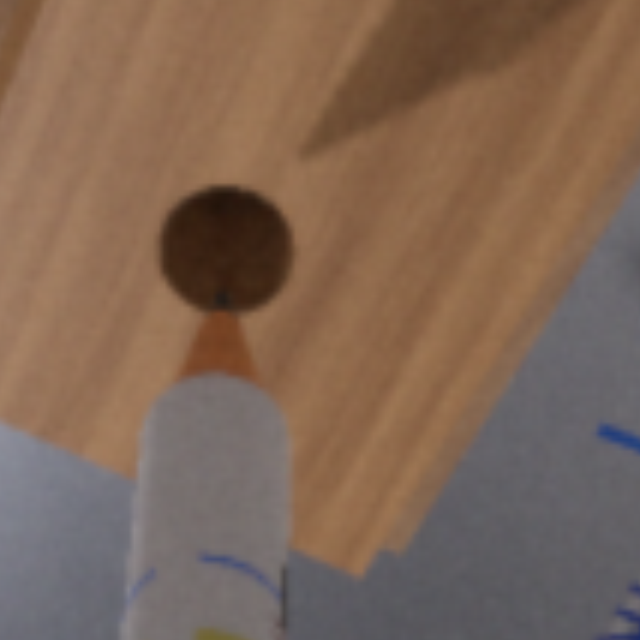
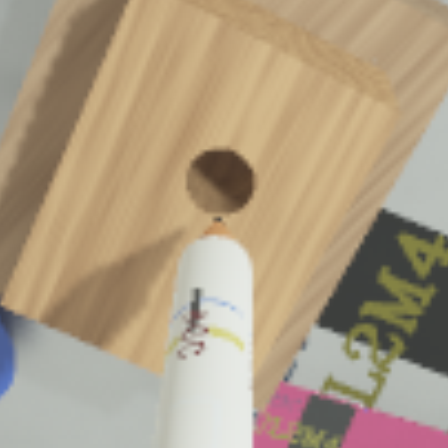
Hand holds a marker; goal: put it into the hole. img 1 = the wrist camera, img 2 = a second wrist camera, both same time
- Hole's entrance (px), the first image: (226, 252)
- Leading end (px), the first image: (223, 296)
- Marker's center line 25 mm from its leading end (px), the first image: (217, 408)
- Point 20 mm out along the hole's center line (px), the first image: (222, 332)
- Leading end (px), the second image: (218, 220)
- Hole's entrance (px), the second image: (220, 182)
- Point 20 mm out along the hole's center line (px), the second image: (218, 210)
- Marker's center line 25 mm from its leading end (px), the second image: (215, 259)
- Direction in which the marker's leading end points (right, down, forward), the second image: [0.00, -0.52, 0.86]
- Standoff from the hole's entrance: 17.6 mm
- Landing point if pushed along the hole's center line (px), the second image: (220, 195)
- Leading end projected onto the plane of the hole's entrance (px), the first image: (226, 226)
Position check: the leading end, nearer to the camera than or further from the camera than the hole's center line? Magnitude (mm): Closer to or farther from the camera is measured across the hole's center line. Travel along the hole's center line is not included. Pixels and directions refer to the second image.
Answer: Further, 3.2 mm
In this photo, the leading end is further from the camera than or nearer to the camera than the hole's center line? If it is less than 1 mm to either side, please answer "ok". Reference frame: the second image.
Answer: Further
